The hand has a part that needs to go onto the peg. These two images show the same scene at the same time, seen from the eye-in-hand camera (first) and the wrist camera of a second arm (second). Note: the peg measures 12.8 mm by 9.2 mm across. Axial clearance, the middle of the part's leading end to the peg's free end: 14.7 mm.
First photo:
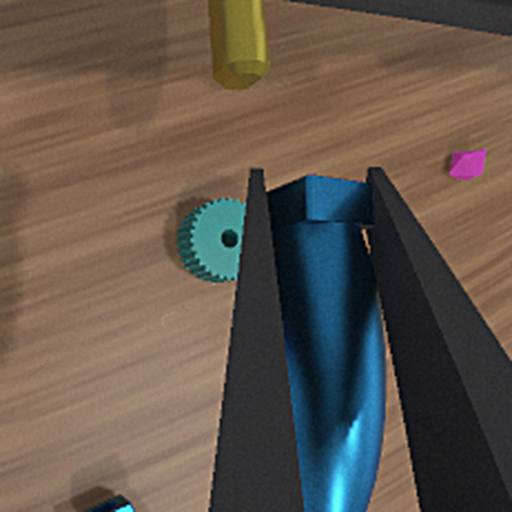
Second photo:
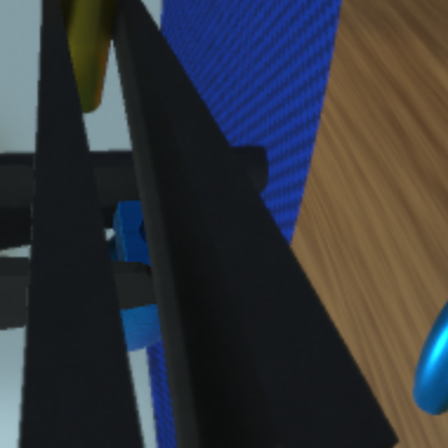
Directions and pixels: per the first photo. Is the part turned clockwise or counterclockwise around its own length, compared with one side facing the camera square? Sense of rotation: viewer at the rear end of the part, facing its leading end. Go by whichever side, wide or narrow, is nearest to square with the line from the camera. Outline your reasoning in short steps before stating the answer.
Across its leading end, its midline runs from (280, 185) to (346, 193)
Square to the camera, that would run from (274, 191) to (354, 188)
So it's rolled about 35° clockwise
Final answer: clockwise
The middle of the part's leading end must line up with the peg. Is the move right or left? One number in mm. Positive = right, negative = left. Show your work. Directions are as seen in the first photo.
Leading end at (314, 189), peg at (242, 82)
Gap along the axis ≈ 14.7 mm
Pushed straight on, it lands at (307, 126)
Its miss has a component of 60.7 px right
Scale that way ≈ 4.84 px/mm
Offset = 60.7 / 4.84 = 12.5 mm
Final answer: -12.5
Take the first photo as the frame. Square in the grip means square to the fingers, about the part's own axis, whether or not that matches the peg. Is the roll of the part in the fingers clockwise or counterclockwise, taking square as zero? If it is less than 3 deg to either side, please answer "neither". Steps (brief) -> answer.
Across its leading end, its midline runs from (280, 185) to (346, 193)
Square in the fingers, that would run from (274, 189) to (354, 189)
So it's rolled about 27° clockwise
Final answer: clockwise
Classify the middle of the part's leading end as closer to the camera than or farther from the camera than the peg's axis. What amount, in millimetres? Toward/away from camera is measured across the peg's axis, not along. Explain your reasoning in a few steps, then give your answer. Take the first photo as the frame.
The first photo: leading end at (314, 189), peg at (242, 82)
The second photo: leading end at (167, 230), peg at (73, 103)
Let g be the gap along the axis, d the offset away from the first photo's camera, and s the offset to the right in the first photo
s ≈ 12.5 mm
In the first photo it looks 24.9 mm out along the axis: 0.94 g + 0.35 d - 0.02 s = 24.9
In the second photo it looks 25.7 mm across the axis (right is positive): 0.93 d - 0.35 s = 25.7
Solving: g = 14.7 mm, d = 32.3 mm
Final answer: farther, 32.3 mm
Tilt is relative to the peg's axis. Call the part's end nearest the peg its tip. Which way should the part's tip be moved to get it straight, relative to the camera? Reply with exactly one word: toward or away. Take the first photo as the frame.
toward
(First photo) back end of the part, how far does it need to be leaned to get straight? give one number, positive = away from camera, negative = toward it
+2°
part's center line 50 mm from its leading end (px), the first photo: (319, 418)
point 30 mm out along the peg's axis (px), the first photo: (255, 243)
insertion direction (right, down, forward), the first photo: [-0.07, -0.95, 0.32]
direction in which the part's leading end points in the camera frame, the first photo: [0.00, -0.94, 0.34]
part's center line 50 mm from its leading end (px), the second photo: (134, 302)
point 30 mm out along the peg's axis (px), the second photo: (64, 173)
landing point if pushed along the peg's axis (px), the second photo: (179, 197)
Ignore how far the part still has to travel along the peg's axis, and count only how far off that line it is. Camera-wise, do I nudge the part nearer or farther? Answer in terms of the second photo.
farther
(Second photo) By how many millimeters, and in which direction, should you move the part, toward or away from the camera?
19.9 mm away from the camera
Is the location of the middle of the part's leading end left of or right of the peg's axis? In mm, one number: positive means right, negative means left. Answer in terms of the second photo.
28.3
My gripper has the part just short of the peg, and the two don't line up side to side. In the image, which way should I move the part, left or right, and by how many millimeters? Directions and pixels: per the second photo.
Left, 28.3 mm
